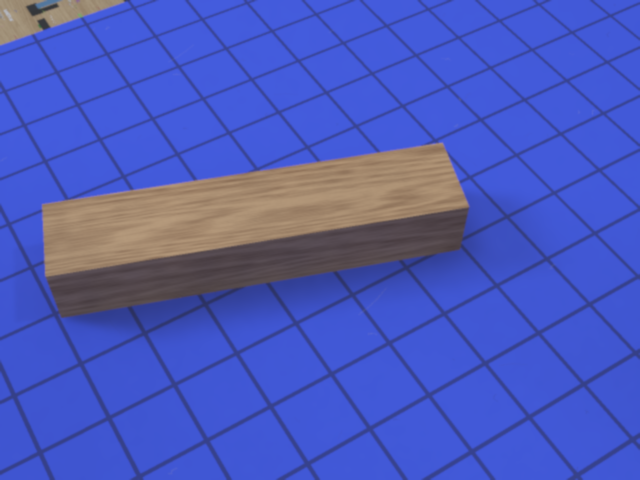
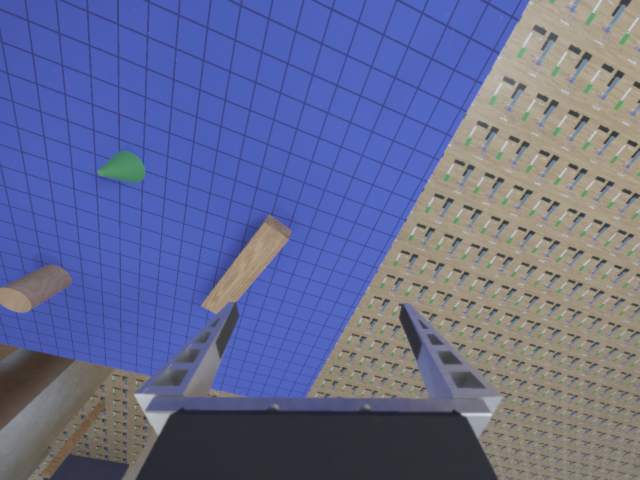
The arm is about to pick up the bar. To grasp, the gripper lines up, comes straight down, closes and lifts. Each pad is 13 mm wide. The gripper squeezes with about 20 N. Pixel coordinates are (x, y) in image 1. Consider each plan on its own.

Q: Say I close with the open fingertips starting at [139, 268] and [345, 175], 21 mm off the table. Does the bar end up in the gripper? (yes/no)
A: no

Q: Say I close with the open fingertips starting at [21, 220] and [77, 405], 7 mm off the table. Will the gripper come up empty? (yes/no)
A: yes

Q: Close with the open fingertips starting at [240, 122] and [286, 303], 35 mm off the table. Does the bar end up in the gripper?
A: No.

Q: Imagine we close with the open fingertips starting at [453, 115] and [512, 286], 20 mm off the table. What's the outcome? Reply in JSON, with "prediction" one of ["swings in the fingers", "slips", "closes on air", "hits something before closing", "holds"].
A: {"prediction": "closes on air"}

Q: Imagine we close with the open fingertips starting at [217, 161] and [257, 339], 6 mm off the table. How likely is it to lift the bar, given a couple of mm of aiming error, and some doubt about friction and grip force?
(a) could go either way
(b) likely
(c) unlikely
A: b
